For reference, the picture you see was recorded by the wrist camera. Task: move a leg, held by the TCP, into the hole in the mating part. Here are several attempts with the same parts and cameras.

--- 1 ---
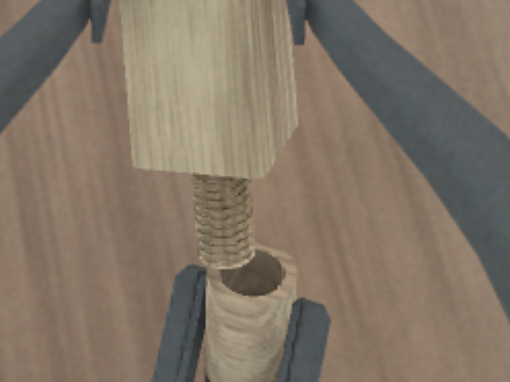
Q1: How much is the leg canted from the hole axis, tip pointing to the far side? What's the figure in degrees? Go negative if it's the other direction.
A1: -11
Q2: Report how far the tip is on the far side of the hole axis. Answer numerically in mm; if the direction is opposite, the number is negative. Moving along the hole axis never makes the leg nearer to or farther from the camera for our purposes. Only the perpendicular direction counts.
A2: 0.1
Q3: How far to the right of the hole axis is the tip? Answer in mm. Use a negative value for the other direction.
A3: -4.2
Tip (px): [227, 254]
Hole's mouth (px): [251, 270]

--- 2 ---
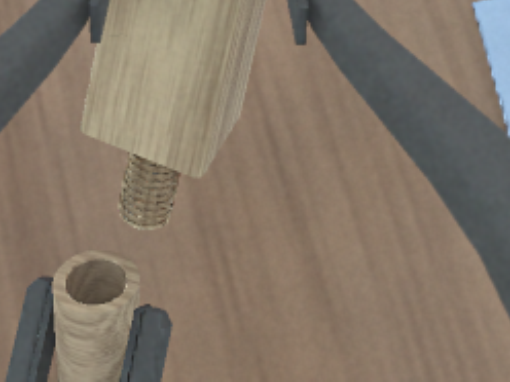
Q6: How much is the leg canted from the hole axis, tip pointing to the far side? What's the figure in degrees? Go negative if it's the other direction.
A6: 2
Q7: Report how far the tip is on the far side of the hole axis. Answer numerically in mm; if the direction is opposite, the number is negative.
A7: 5.6
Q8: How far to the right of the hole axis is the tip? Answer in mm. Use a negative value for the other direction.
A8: 8.8
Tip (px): [144, 212]
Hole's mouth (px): [96, 280]

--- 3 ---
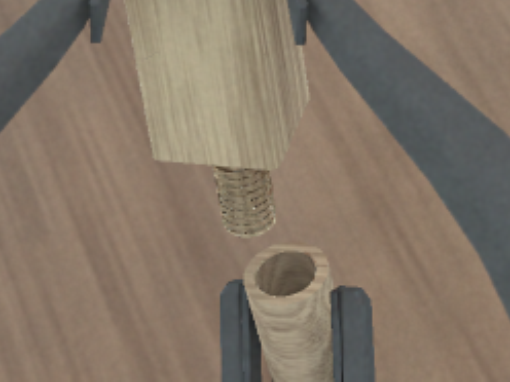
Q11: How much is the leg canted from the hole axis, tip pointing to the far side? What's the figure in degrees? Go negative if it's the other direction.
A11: 1
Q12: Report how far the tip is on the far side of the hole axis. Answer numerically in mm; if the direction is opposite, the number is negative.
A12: 4.9
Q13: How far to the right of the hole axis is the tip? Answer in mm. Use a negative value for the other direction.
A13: -3.7
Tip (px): [249, 219]
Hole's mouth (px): [285, 271]

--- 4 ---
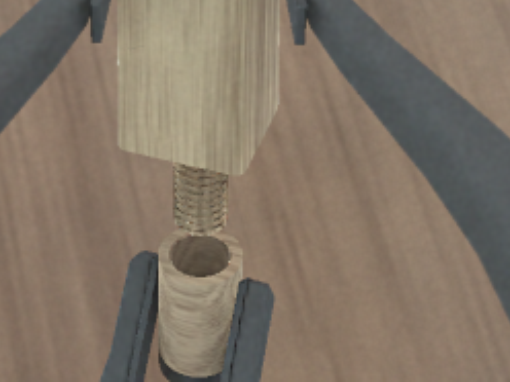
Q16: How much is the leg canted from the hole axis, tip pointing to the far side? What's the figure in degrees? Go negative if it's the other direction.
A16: 1
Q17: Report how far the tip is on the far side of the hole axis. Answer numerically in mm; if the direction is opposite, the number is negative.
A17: 1.9
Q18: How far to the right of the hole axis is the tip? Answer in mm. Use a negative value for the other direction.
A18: 0.0
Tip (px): [200, 218]
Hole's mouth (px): [200, 253]

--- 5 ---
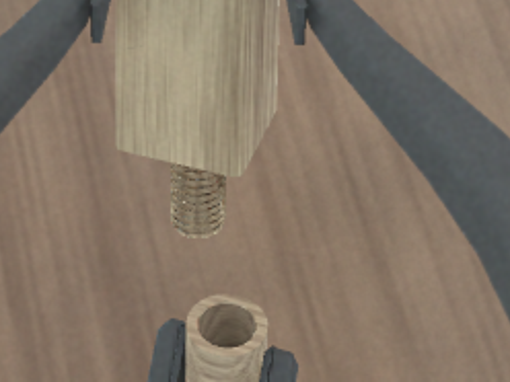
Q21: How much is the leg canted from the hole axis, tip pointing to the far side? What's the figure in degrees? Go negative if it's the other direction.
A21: 1
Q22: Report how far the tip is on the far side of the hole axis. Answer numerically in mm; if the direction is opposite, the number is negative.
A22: -0.3
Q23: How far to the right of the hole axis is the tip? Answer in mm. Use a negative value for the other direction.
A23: -5.8
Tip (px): [197, 221]
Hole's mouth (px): [227, 323]

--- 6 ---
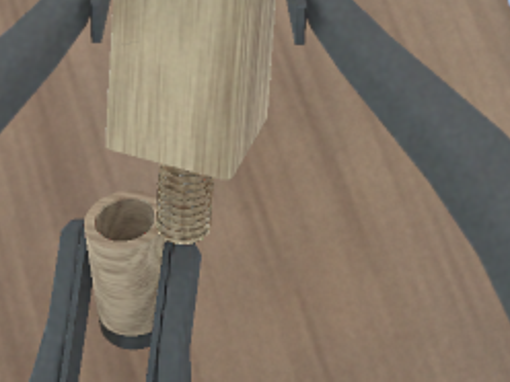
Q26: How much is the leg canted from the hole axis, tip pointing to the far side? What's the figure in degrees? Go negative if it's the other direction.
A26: -4
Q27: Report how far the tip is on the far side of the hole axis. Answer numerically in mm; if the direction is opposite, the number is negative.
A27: -7.4
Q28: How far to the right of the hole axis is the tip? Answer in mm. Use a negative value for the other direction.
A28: 10.1
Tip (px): [182, 227]
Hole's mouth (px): [125, 218]

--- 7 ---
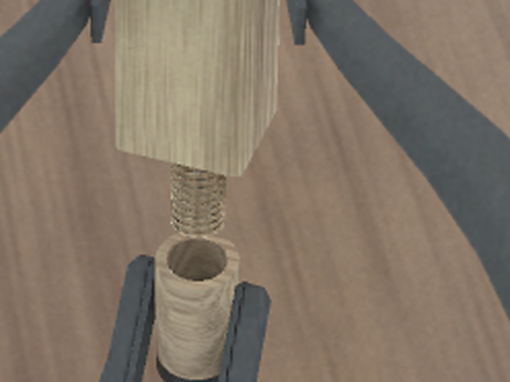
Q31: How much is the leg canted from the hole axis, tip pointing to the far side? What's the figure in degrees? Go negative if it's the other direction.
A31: 0
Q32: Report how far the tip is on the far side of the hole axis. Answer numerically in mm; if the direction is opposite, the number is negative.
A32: 0.0
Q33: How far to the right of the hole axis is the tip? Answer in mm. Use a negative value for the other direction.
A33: 0.0
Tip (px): [197, 221]
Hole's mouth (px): [197, 258]

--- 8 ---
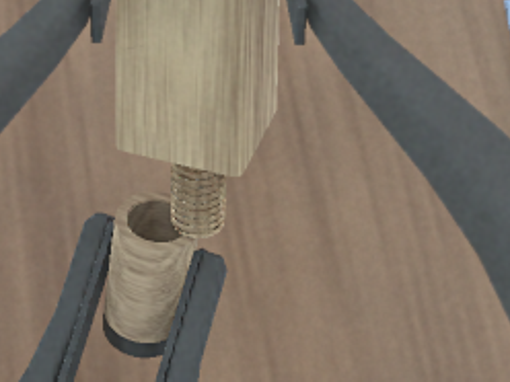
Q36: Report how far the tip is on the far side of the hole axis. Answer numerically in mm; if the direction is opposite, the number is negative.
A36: 0.5
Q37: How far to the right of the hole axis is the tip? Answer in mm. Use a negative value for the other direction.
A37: 7.2
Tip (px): [197, 221]
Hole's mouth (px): [157, 219]
